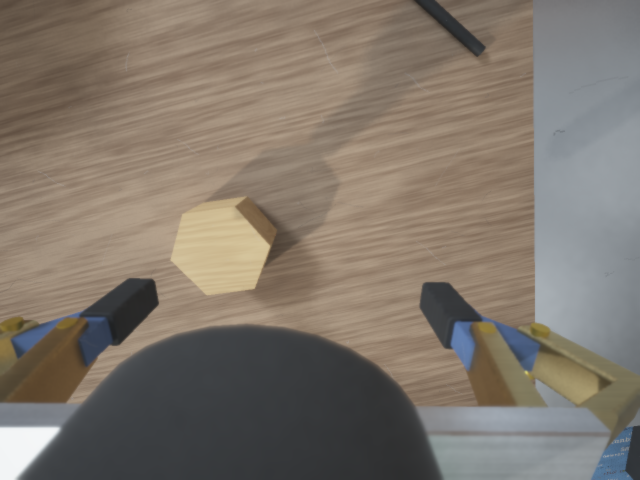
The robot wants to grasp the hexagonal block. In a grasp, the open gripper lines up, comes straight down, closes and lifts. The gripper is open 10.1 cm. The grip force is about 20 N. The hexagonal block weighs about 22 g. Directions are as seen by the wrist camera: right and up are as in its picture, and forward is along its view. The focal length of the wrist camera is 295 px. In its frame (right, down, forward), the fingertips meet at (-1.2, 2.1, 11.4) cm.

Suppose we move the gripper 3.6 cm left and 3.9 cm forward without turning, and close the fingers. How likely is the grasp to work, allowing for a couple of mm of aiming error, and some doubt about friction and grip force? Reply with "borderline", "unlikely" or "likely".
borderline

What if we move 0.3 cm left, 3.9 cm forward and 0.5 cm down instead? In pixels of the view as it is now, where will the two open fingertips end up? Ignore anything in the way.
(192, 289) and (388, 291)

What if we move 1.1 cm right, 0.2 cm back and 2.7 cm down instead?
(183, 363) and (449, 366)
